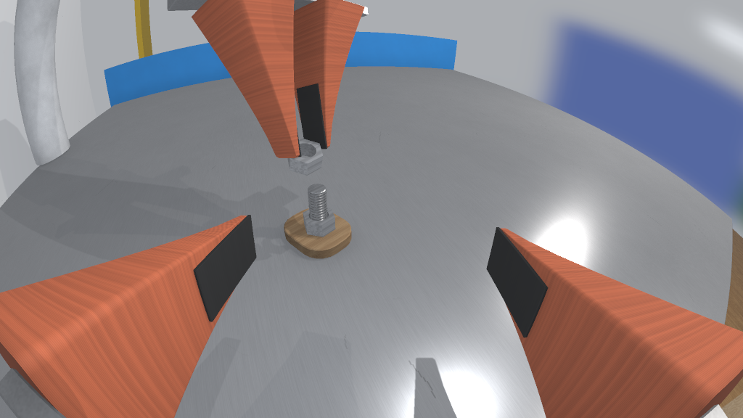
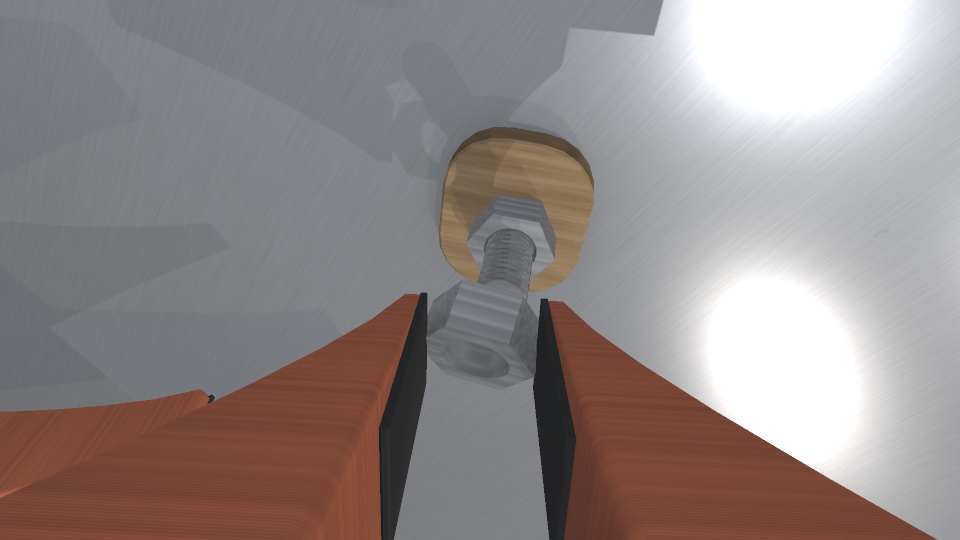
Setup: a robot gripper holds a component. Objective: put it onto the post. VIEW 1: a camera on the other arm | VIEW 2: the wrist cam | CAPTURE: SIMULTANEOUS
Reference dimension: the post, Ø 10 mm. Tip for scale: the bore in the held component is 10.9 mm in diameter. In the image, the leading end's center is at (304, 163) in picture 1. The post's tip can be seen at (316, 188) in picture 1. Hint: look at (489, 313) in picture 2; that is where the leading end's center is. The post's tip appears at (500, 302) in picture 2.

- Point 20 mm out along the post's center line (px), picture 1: (314, 152)
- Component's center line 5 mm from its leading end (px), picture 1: (304, 155)
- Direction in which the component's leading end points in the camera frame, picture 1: [-0.22, 0.61, 0.76]
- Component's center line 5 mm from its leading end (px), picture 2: (481, 340)
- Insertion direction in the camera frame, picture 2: [0.15, -0.58, 0.80]
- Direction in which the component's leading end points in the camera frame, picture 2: [0.28, -0.78, 0.56]
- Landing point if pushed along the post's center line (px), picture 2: (499, 268)
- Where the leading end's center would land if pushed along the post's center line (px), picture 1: (305, 183)

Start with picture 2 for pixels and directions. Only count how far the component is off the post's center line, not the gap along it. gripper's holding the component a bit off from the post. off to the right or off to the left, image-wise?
to the left

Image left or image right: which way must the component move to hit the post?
Image right

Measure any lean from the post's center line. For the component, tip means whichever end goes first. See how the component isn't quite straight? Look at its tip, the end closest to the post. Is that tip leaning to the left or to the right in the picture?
Right

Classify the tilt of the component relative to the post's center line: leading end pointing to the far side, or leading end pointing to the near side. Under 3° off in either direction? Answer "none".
Near side

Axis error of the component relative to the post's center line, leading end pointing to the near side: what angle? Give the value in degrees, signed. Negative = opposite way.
19

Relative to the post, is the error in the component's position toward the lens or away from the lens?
Toward the lens

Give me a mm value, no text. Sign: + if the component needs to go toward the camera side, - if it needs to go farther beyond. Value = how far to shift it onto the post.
-7.6

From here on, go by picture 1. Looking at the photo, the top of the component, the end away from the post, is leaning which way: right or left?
right

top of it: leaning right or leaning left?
right

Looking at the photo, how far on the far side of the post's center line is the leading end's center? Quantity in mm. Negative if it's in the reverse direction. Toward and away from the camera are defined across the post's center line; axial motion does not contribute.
5.2

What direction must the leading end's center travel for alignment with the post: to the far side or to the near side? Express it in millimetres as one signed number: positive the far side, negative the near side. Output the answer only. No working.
-5.2
